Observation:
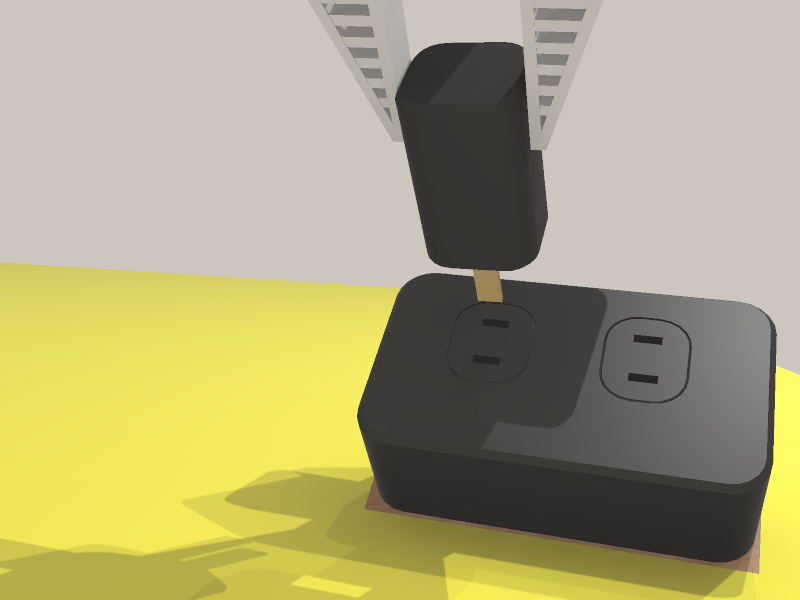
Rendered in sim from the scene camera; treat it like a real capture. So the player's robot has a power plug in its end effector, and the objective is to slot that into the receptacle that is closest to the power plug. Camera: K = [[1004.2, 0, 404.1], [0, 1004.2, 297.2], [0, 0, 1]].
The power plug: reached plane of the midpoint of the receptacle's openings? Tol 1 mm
no
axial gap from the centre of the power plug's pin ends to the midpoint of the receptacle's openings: 13.5 mm

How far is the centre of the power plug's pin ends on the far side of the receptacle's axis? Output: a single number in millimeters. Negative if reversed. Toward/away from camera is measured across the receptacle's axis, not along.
8.2

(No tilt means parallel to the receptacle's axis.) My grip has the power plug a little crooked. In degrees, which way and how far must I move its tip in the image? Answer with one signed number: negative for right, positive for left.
2°

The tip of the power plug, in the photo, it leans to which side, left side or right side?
right
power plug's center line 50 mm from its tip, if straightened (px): (479, 134)

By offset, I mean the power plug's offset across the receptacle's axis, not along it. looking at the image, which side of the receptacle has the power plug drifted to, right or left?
right

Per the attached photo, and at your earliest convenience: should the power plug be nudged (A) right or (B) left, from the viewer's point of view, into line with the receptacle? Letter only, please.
B
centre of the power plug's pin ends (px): (495, 283)

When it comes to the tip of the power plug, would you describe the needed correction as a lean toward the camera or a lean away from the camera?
Away

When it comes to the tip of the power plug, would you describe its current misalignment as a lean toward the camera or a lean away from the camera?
Toward
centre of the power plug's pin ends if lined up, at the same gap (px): (486, 308)
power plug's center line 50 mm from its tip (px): (471, 125)
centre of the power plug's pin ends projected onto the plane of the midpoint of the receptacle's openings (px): (499, 316)
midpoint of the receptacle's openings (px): (490, 341)

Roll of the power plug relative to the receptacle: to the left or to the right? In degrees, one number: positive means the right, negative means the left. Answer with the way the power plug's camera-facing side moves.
0
